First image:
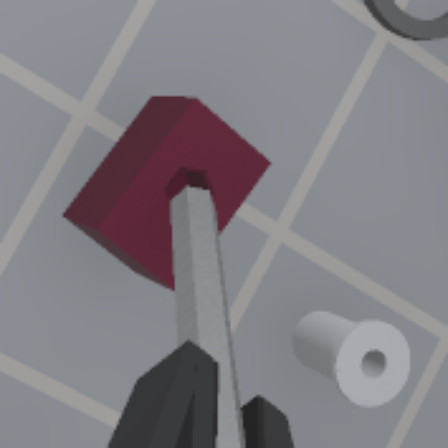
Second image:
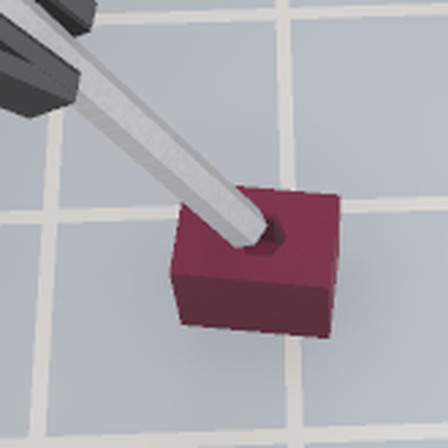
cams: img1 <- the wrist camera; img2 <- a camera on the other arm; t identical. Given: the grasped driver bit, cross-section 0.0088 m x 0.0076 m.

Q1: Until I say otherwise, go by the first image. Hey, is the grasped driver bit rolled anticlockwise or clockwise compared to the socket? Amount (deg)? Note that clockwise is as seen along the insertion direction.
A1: clockwise, 1°
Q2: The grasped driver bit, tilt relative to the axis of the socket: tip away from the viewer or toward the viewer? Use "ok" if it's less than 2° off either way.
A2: away
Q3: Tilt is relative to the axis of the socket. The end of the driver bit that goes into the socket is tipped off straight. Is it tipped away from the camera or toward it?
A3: away
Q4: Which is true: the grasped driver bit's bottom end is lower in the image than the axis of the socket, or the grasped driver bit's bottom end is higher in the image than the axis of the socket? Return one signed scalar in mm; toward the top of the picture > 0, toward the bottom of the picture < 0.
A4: -1.9
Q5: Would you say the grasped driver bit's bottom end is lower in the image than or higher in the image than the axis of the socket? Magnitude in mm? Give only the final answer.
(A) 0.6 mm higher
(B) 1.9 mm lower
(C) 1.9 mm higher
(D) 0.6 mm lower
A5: B
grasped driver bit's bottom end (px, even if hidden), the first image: (192, 204)
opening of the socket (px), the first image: (189, 193)
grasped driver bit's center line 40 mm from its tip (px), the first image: (203, 324)
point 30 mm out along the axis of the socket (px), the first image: (257, 209)
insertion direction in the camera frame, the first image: [-0.36, -0.05, 0.93]
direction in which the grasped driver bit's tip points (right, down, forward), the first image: [-0.02, -0.42, 0.91]
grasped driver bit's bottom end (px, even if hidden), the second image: (249, 230)
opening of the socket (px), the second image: (259, 235)
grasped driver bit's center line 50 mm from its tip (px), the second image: (93, 90)
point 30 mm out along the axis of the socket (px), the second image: (252, 155)
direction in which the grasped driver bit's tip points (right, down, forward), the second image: [0.48, 0.44, 0.76]
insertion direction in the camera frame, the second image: [0.00, 0.45, 0.89]
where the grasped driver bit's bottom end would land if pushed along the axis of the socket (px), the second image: (249, 237)
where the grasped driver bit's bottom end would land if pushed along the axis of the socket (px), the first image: (187, 203)
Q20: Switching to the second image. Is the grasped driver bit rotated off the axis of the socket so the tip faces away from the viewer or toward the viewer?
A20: toward
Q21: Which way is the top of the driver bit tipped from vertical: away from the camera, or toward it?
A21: away
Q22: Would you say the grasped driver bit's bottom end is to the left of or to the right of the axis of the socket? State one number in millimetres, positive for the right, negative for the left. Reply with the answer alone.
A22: -1.9
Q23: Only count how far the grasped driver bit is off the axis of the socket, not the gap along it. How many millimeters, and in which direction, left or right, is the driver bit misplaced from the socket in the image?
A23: 1.9 mm, left
